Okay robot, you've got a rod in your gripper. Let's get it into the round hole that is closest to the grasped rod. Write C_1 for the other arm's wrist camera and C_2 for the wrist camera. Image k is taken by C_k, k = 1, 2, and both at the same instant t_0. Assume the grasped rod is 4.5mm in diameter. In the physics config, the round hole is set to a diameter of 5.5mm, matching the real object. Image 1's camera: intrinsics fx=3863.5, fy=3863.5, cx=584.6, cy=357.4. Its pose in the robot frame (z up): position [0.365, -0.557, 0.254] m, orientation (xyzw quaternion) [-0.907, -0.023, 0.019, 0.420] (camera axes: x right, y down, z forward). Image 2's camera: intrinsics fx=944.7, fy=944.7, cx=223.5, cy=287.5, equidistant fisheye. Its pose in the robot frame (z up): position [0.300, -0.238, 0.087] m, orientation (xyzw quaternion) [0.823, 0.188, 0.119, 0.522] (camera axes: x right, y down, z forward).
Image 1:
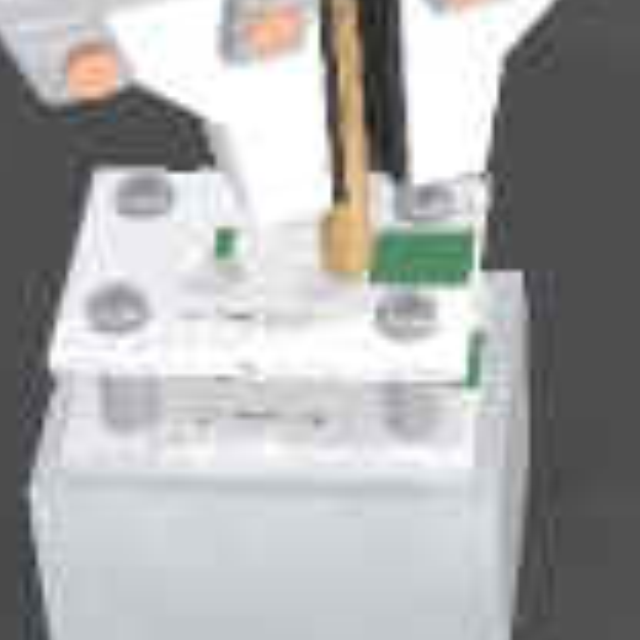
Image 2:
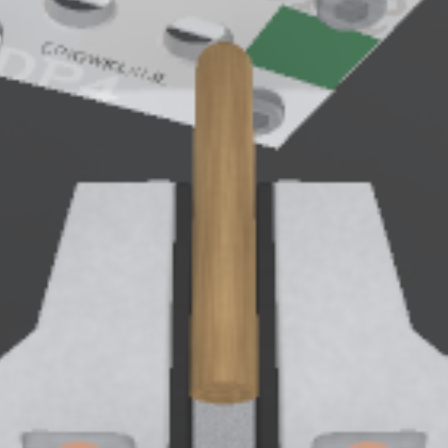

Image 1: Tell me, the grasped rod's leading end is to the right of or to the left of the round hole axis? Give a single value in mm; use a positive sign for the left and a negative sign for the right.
-2
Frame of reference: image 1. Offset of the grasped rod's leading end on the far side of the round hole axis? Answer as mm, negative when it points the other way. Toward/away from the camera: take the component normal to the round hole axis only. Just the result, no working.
0
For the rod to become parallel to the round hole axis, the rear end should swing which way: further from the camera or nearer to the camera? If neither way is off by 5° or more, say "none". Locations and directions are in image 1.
none
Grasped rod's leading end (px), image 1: (348, 274)
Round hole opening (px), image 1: (322, 277)
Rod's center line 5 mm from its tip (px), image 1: (345, 230)
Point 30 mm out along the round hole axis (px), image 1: (301, 1)
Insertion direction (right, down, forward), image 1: [0.02, 0.76, 0.65]
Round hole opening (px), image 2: (196, 42)
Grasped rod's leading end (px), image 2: (223, 48)
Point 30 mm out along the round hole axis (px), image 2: (190, 398)
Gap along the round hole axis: 0 mm
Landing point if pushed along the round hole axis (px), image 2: (223, 47)
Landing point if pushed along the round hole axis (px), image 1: (348, 275)
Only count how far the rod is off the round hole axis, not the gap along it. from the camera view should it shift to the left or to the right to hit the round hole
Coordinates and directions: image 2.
to the left
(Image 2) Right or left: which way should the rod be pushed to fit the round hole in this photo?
It should be pushed to the left.
